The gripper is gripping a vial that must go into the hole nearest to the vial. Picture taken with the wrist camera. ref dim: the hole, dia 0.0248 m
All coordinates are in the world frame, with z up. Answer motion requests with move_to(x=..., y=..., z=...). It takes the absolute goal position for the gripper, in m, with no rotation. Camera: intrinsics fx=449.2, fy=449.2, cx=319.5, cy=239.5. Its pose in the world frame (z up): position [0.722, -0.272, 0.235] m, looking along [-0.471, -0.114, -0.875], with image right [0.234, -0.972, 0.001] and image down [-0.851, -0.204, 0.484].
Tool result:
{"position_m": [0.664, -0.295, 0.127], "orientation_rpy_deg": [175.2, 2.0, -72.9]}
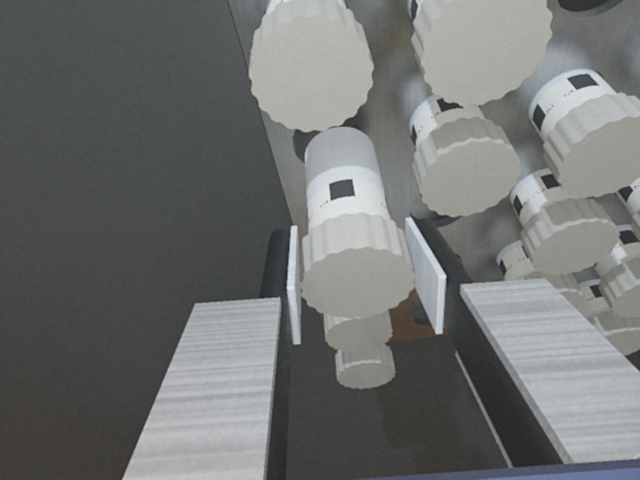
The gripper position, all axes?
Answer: [0.664, -0.295, 0.127]
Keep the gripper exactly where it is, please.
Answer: move_to(x=0.664, y=-0.295, z=0.127)
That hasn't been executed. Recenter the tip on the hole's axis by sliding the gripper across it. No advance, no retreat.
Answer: move_to(x=0.663, y=-0.292, z=0.127)
